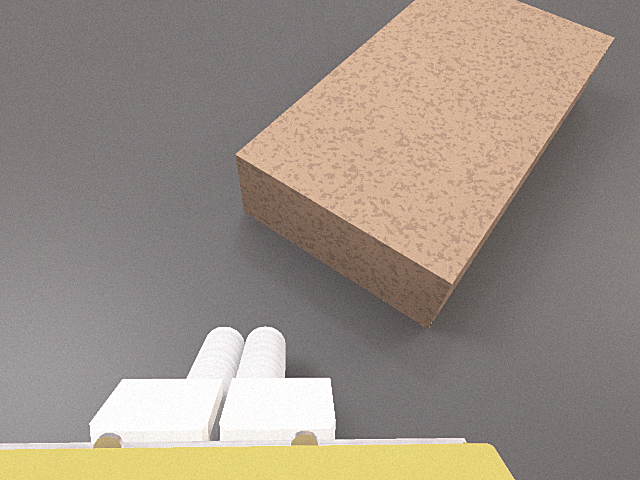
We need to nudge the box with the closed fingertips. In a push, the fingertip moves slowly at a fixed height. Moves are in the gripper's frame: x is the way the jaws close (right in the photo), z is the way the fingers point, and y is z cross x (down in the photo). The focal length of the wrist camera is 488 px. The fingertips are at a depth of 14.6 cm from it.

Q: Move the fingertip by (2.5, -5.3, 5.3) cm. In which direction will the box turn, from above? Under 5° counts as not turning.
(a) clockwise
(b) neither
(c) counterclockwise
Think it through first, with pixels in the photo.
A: The push goes from (246, 351) to (322, 166).
In the photo, it goes mostly up.
The center of mass is at (438, 120). Projected to the push's height, it's at (435, 130).
The push's line passes left of the center of mass.
Pushing up, left of the center of mass, turns it clockwise.
Answer: a

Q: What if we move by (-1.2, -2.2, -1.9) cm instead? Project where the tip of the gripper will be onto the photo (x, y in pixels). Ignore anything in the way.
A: (189, 302)

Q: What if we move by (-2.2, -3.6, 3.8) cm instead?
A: (194, 214)
